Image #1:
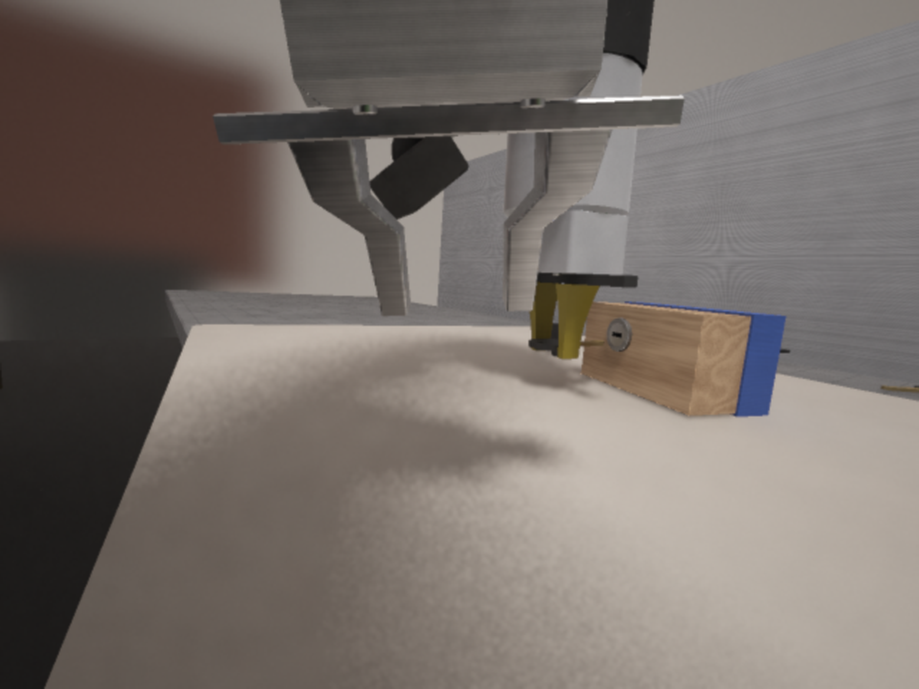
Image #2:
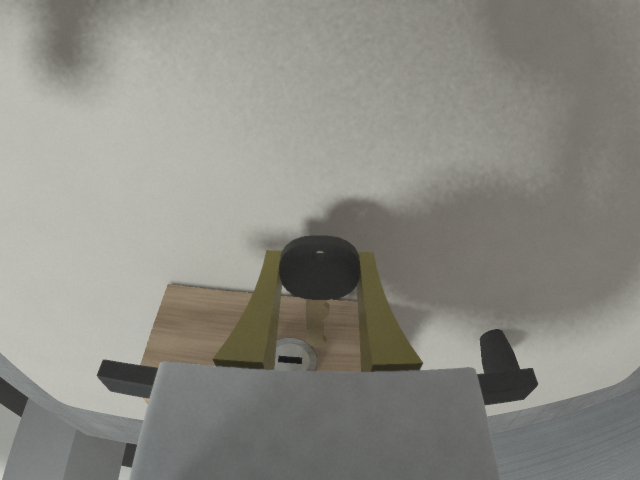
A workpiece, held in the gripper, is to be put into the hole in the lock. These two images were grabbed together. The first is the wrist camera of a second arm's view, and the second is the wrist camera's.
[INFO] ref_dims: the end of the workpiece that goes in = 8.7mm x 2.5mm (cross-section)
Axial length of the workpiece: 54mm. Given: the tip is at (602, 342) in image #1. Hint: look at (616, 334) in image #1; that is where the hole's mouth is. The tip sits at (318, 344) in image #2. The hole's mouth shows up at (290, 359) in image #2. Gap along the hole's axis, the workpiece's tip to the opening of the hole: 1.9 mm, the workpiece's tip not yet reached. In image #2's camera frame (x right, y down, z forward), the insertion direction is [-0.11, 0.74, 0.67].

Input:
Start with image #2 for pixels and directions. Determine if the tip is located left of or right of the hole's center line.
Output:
right

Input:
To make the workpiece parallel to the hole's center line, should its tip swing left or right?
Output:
left

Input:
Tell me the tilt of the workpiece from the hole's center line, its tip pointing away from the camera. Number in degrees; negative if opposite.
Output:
-1.3

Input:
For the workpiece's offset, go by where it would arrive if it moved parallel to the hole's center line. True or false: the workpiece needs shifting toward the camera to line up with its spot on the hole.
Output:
True

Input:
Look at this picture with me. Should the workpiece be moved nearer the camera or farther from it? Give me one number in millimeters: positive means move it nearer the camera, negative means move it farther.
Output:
+7.6 mm
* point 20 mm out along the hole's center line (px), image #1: (589, 334)
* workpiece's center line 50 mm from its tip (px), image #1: (538, 344)
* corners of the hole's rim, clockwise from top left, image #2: (278, 355), (302, 357), (302, 364), (277, 362)
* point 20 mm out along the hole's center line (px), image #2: (292, 332)
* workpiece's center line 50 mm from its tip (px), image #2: (320, 249)
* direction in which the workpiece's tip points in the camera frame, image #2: [-0.01, 0.76, 0.65]
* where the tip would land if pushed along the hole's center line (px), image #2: (317, 347)
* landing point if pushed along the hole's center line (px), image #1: (605, 342)

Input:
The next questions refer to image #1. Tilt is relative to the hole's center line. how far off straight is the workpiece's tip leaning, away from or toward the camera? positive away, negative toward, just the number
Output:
+5.0°
